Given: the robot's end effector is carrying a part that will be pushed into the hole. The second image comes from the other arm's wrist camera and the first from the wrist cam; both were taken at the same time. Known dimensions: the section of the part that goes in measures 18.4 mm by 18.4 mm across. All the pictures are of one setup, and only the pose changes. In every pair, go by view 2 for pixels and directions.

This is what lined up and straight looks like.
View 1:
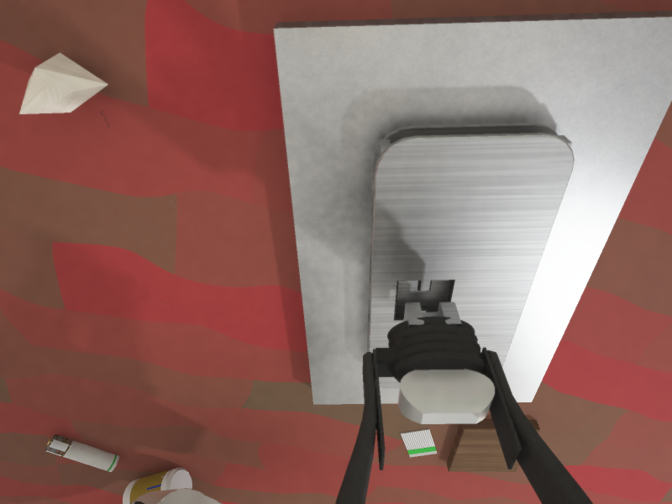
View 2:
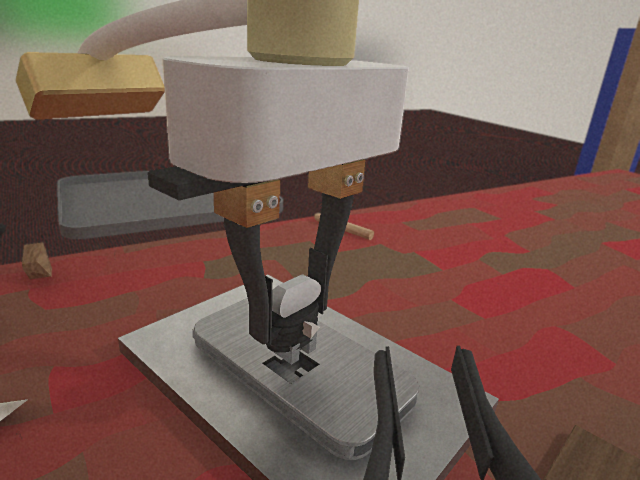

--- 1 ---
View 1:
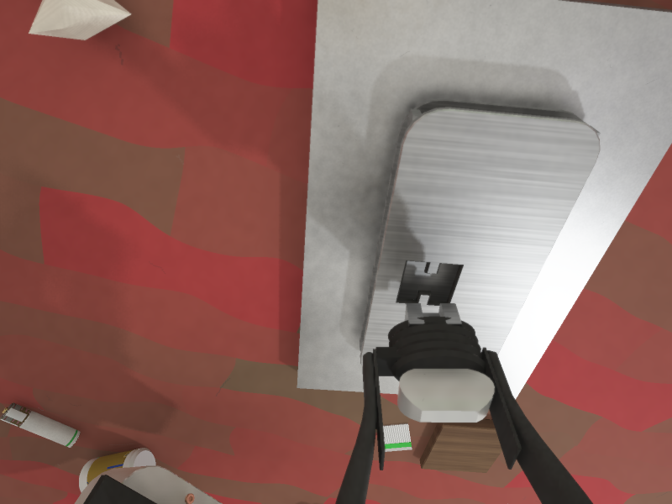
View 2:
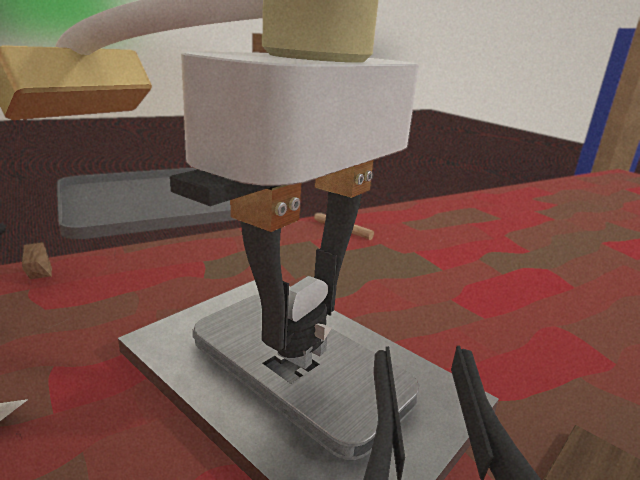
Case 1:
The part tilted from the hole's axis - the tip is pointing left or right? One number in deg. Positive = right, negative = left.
2.1
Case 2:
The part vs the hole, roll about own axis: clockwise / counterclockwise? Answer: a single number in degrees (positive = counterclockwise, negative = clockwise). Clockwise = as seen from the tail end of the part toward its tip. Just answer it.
6.6
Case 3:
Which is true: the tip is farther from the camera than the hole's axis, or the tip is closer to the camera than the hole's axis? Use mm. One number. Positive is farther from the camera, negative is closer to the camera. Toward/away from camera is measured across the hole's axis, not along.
-6
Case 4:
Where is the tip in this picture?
(302, 353)
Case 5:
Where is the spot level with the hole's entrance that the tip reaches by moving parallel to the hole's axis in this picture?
(301, 371)
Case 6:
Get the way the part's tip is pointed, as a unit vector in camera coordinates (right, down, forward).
[-0.02, 0.92, 0.40]

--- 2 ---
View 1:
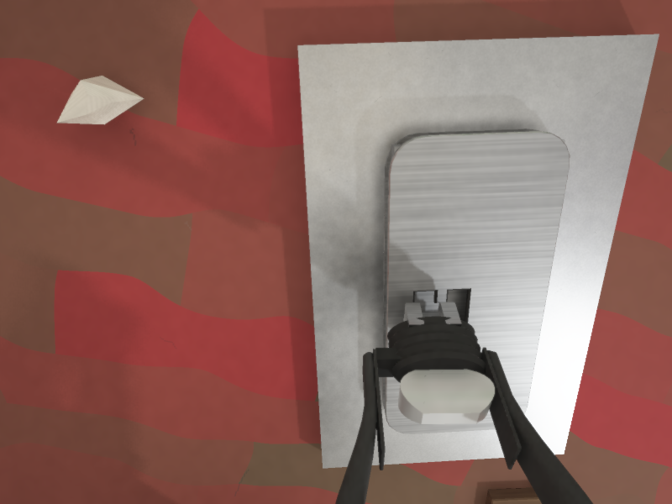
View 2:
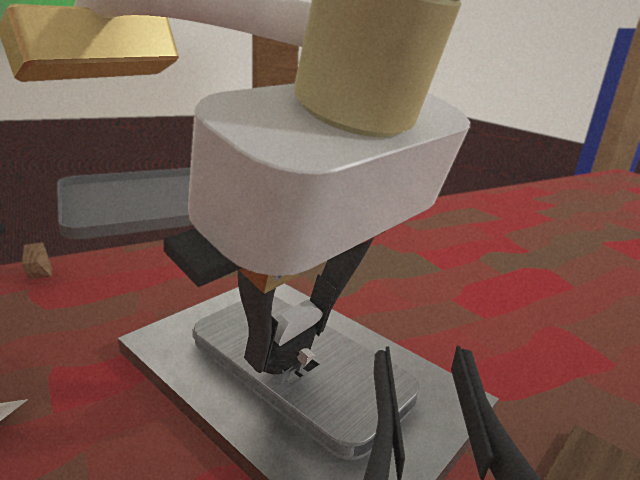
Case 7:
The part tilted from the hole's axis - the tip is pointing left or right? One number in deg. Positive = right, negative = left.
-9.3
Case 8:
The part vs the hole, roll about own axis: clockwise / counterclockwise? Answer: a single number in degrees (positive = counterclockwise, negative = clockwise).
0.0
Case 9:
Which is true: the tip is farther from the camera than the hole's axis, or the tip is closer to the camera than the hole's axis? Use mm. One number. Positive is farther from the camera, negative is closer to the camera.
-4
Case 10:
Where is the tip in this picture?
(282, 363)
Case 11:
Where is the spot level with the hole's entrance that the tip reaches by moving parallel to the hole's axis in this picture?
(282, 368)
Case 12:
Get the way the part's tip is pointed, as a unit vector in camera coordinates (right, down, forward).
[-0.23, 0.77, 0.59]

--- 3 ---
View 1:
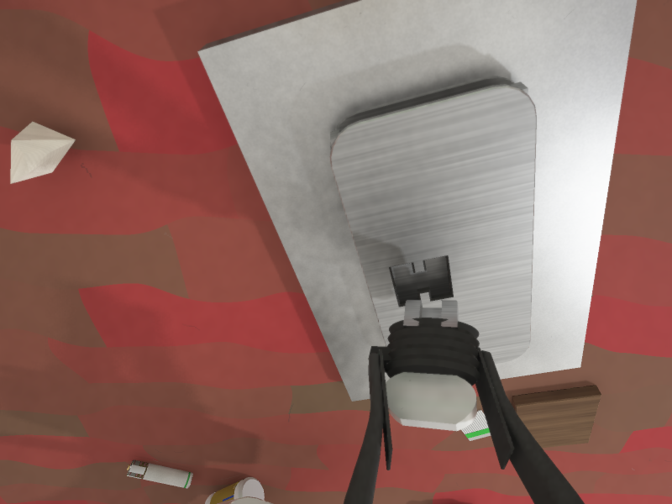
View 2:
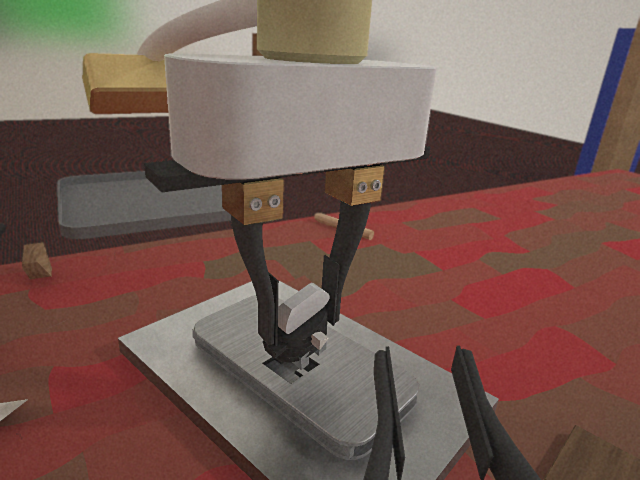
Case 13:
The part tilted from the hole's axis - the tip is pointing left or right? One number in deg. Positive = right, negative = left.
2.8
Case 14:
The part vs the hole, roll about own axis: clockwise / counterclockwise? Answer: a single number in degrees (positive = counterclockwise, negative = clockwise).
-1.1
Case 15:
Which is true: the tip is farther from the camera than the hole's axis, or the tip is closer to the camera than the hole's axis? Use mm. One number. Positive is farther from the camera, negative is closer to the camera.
-3
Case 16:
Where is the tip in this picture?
(301, 350)
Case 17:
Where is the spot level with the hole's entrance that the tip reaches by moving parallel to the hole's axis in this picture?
(300, 367)
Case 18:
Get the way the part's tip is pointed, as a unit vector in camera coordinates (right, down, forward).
[-0.01, 0.77, 0.64]
